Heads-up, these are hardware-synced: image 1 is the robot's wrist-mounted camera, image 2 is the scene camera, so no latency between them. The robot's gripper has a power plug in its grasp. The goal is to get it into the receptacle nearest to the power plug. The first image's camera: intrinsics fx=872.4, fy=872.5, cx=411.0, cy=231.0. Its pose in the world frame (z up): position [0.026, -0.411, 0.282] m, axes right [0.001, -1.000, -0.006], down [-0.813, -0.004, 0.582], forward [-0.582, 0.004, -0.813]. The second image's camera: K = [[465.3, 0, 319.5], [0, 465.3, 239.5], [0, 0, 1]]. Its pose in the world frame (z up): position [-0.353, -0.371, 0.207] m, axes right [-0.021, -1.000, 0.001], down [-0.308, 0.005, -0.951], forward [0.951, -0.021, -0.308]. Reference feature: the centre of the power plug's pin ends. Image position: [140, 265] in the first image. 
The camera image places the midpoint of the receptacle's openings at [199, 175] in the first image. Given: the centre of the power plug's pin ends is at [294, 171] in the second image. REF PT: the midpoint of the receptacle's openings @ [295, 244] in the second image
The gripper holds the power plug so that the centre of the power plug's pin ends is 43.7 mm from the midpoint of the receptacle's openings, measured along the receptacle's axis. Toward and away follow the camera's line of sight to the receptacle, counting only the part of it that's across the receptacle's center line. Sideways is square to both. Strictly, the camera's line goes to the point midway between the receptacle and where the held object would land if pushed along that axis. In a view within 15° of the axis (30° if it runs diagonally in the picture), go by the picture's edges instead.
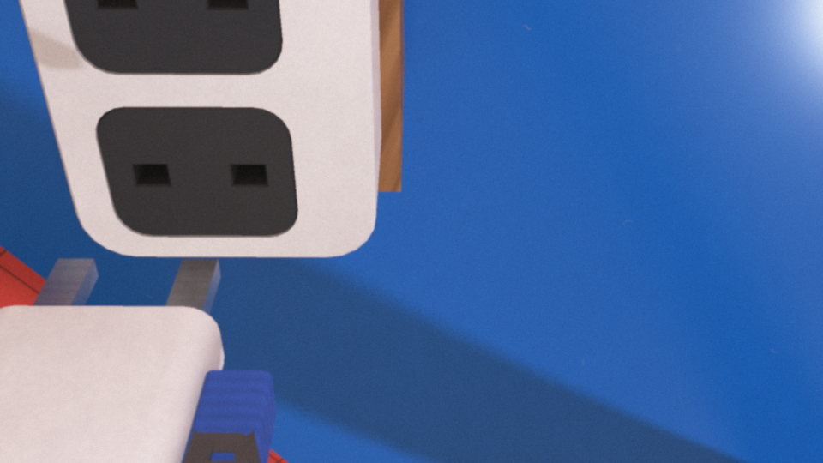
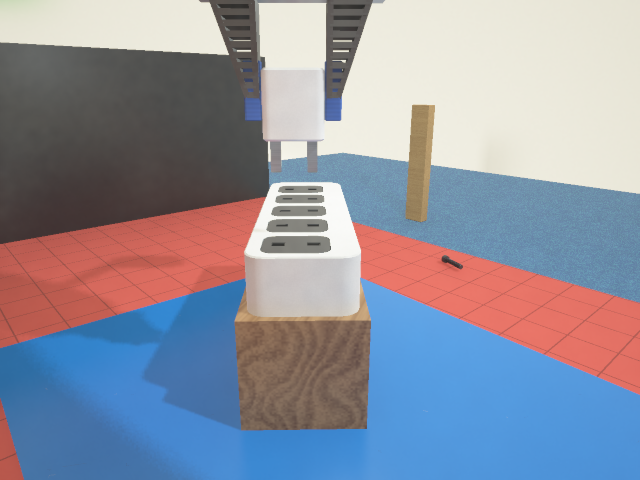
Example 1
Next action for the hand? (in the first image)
Shift the power plug 4.1 mm right and 7.2 mm to the far side. Then slide it straight in.

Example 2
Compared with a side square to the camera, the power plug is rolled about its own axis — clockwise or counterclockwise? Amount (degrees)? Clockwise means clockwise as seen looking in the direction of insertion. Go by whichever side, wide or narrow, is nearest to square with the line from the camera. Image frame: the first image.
27° counterclockwise
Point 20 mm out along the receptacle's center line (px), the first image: [180, 226]
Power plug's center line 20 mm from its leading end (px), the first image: [108, 342]
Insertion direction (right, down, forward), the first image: [0.01, -0.58, 0.81]
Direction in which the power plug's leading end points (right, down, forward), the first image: [0.01, -0.58, 0.81]
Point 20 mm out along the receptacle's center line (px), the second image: [295, 212]
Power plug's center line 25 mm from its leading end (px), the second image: [293, 129]
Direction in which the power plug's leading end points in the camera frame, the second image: [0.00, 0.95, 0.31]
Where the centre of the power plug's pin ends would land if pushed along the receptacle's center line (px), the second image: [295, 240]
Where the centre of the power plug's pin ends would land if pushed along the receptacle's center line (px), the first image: [192, 143]

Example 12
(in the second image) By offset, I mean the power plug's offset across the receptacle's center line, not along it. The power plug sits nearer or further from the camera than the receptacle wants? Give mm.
Further, 8.2 mm.
